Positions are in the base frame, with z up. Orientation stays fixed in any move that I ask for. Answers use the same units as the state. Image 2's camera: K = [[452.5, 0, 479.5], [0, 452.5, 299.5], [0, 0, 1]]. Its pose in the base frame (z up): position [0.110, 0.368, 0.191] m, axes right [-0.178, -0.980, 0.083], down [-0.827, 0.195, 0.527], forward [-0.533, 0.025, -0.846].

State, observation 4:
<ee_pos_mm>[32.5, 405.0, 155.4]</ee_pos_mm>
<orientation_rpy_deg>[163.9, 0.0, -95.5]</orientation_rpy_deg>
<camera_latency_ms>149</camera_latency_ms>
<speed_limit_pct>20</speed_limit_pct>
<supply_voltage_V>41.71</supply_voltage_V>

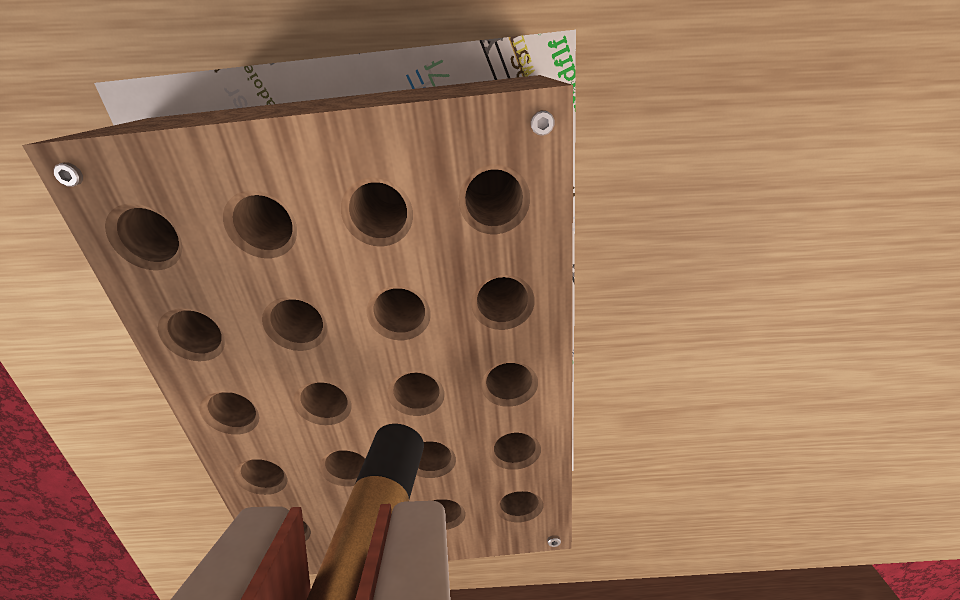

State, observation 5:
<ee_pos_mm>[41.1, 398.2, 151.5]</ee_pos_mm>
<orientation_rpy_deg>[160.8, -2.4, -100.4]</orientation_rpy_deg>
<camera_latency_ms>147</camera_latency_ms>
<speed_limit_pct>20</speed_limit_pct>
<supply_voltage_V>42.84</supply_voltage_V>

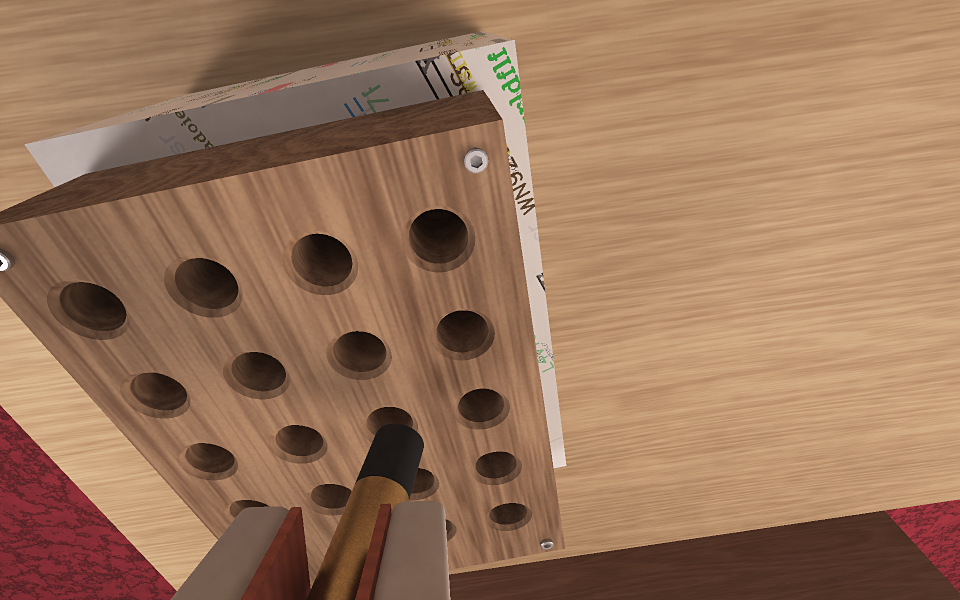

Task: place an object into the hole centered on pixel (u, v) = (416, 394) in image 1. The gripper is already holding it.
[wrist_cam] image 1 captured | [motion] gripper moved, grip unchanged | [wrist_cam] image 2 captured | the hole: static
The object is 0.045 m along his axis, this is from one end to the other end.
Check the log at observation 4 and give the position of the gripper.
[32.5, 405.0, 155.4]
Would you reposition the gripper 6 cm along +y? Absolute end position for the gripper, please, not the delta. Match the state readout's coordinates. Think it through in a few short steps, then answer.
Now at [41.1, 398.2, 151.5]
Move by [0.0, 60.0, 0.0]
x: 41.1 + 0.0 = 41.1
y: 398.2 + 60.0 = 458.2
z: 151.5 + 0.0 = 151.5
So: [41.1, 458.2, 151.5]
